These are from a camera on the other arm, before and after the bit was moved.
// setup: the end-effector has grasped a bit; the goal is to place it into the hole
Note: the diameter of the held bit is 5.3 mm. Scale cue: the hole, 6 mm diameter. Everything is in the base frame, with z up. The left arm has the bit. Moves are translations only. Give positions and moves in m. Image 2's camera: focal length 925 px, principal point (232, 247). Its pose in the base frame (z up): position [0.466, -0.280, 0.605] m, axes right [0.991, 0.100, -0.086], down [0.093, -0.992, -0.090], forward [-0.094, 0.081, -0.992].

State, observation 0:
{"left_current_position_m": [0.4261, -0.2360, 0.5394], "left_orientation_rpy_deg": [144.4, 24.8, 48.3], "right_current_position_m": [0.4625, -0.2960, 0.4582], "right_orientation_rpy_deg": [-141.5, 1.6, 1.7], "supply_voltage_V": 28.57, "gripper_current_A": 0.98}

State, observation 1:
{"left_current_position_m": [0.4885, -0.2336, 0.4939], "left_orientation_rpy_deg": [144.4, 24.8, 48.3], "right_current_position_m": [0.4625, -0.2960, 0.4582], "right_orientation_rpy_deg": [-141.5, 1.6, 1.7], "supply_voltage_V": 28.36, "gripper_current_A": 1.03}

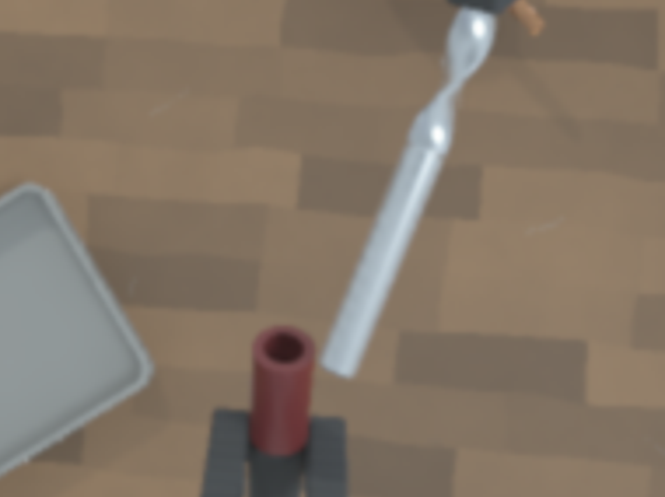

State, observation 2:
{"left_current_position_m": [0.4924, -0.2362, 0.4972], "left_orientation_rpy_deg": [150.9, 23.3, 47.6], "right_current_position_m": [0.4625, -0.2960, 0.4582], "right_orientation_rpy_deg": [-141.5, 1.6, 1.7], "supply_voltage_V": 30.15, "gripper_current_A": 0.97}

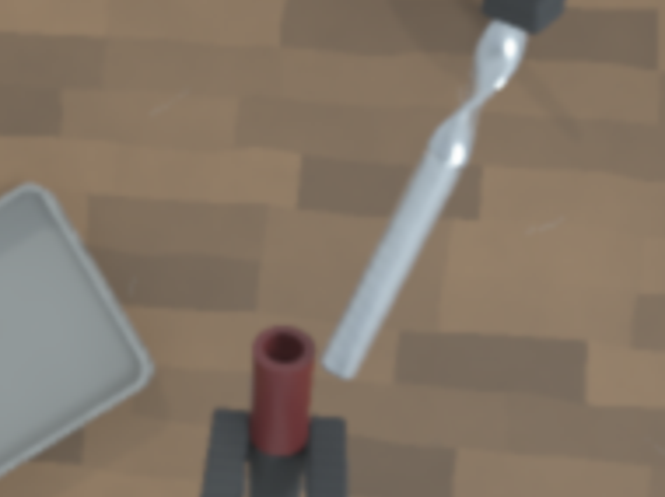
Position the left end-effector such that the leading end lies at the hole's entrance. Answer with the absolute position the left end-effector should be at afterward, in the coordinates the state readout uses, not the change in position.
[0.4852, -0.2341, 0.4922]
